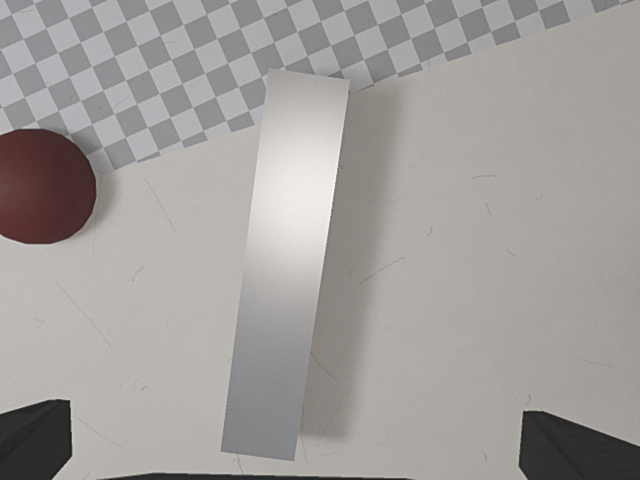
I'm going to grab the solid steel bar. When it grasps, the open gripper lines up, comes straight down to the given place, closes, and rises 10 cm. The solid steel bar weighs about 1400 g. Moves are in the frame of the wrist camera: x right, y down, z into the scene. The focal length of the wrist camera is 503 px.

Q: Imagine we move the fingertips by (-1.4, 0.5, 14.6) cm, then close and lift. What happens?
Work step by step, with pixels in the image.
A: Open fingertips: (186, 331) and (380, 336)
Their height above the table: 1.4 cm
Way in: clear.
The fingers overlap it by 1.2 cm from their tips.
Width at the pads: 3.8 cm
Once gripped, the pads press on it about 5° from head-on.
Weight: about 1400 g
Center of mass: (283, 269), 3.4 cm horizontally from the middle of where it's gripped
That's more twist than the pads can resist.
Answer: It swings in the fingers, since they grip too far from its center of mass.

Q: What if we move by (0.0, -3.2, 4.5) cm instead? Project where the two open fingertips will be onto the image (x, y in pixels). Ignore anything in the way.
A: (144, 271) and (463, 279)

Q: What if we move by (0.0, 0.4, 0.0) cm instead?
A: (72, 447) and (520, 458)
